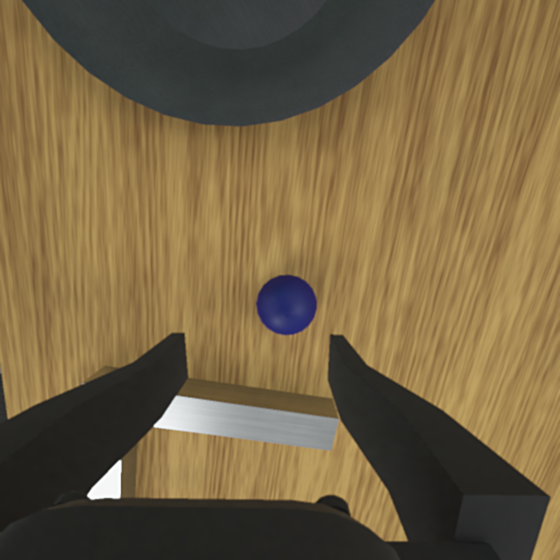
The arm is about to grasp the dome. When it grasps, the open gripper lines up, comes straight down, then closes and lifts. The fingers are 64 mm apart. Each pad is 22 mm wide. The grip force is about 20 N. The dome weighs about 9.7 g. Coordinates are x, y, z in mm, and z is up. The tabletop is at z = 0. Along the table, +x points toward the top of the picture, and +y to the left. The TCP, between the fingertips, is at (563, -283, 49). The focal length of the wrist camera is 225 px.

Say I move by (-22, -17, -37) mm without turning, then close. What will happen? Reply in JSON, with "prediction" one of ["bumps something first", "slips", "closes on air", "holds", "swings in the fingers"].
{"prediction": "closes on air"}
